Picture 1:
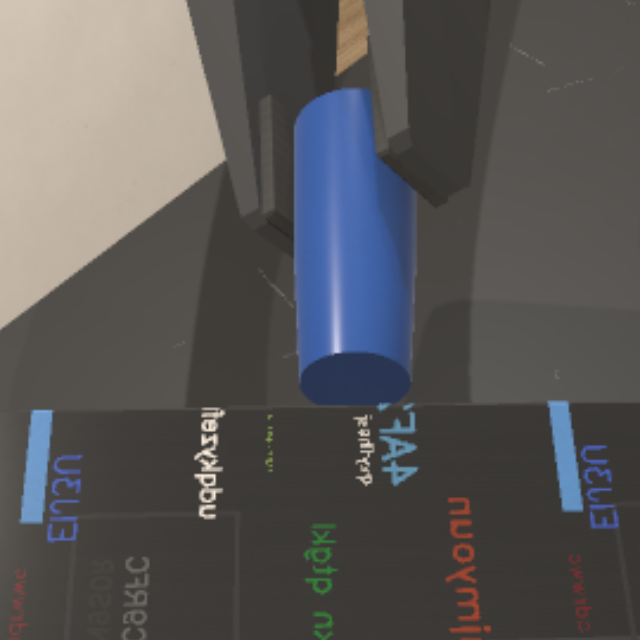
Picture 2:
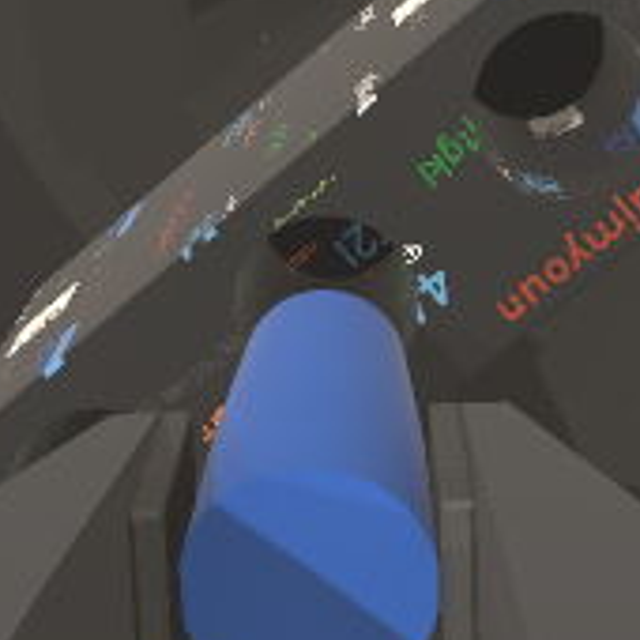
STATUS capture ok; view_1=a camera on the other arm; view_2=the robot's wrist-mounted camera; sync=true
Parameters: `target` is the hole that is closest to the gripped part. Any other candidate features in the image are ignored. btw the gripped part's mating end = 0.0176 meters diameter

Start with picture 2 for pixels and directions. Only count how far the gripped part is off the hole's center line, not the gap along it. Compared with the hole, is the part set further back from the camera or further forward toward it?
Further back

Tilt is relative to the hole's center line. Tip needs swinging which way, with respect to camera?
Away from the camera.

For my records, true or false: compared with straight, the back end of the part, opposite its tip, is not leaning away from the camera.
False

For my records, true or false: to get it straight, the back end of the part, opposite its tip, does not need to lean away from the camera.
True
